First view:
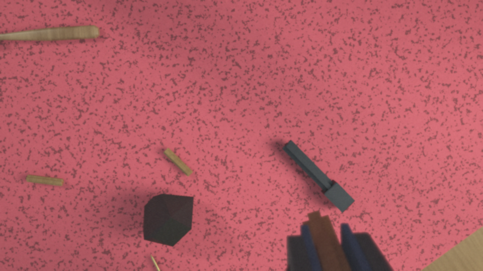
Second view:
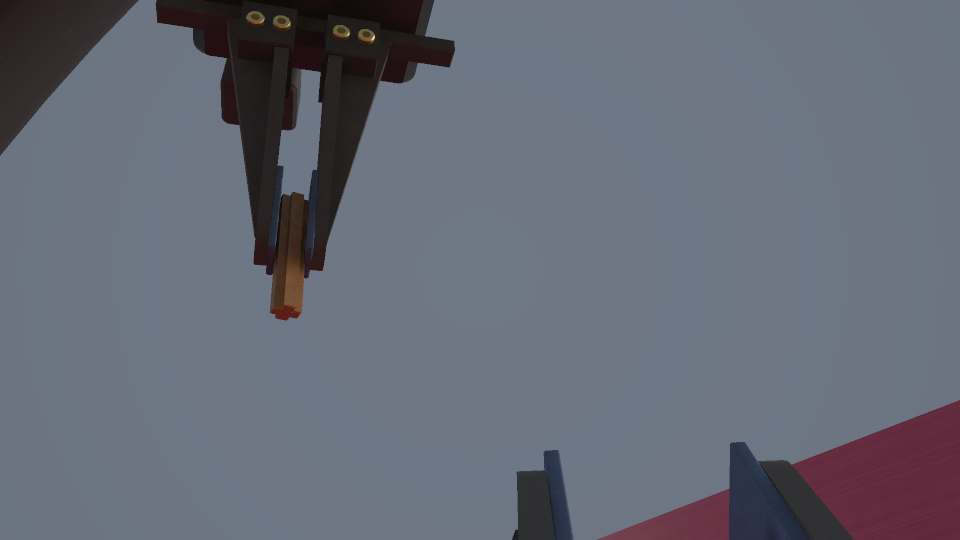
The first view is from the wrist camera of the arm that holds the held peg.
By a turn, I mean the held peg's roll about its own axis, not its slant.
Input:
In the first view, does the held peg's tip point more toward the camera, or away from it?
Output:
Away
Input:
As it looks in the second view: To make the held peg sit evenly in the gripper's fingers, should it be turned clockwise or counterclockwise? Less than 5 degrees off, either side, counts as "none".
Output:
Counterclockwise
